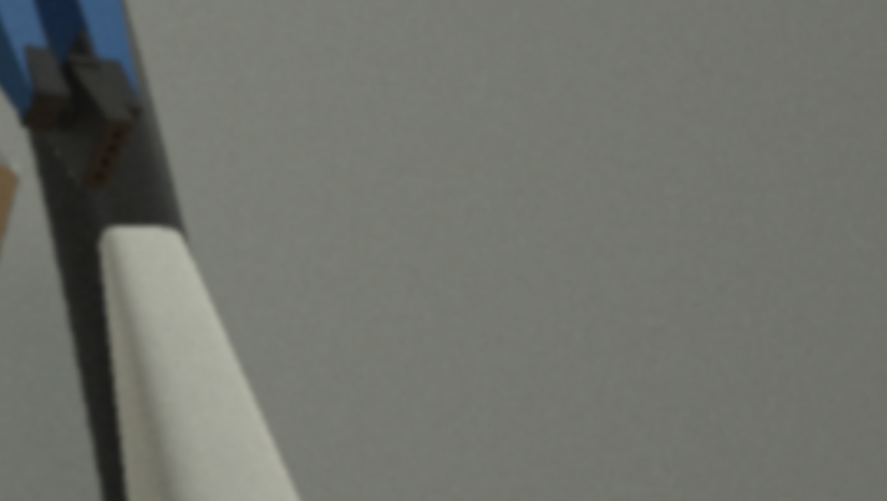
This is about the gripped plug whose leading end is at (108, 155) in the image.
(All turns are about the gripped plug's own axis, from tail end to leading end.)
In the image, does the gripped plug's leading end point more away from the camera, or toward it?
Toward
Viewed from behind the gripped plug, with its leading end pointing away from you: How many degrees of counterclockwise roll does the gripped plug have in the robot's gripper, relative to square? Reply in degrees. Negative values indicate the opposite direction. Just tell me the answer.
0
